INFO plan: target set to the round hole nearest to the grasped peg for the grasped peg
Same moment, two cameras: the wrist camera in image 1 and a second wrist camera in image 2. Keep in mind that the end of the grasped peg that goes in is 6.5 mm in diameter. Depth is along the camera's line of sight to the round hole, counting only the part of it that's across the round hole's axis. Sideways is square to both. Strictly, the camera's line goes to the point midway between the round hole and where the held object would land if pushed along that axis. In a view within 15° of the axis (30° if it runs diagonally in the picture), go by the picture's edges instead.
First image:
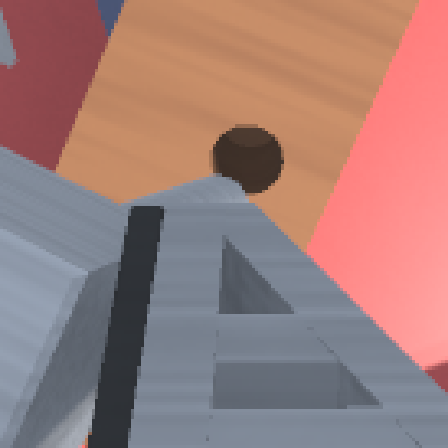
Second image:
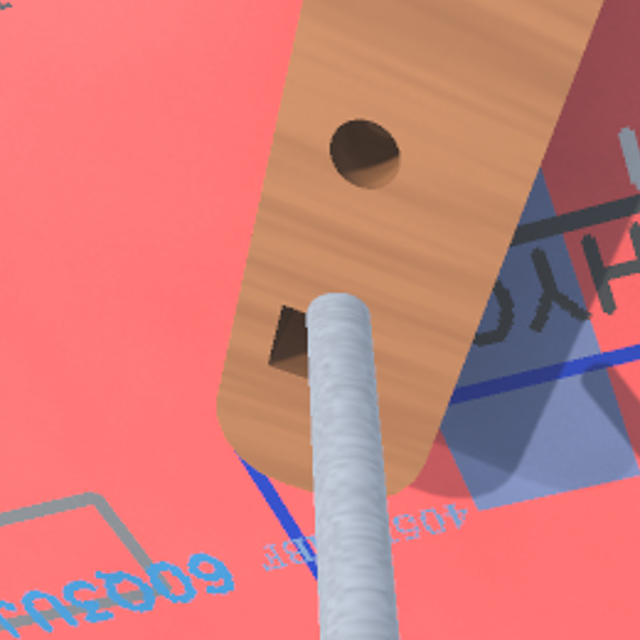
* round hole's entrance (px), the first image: (247, 160)
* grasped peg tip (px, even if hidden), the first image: (217, 208)
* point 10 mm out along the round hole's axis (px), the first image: (244, 188)
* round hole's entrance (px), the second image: (365, 155)
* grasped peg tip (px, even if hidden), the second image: (338, 313)
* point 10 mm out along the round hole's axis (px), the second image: (349, 185)
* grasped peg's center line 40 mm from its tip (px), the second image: (360, 635)
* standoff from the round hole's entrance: 31.0 mm
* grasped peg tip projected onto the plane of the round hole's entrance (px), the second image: (387, 198)
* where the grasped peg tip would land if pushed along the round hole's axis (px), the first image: (230, 115)

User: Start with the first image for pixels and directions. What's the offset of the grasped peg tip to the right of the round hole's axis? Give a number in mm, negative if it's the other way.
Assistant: -2.6

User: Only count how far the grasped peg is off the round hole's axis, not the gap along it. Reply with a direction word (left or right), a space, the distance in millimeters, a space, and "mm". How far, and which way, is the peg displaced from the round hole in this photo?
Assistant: left 2.6 mm

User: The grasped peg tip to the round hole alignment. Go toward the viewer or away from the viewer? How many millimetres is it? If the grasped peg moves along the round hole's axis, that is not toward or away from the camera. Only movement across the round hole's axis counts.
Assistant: away, 5.2 mm

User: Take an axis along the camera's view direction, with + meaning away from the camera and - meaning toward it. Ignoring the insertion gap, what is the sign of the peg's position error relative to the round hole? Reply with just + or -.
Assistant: -

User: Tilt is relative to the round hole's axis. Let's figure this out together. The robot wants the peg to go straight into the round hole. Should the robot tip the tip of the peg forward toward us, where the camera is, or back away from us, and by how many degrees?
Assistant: Forward toward us, 13 degrees.

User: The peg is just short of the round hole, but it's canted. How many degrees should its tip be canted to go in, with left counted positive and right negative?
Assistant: +13°

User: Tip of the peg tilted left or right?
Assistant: Right

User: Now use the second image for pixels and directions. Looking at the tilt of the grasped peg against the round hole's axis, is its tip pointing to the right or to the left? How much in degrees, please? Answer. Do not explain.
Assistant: left, 17°
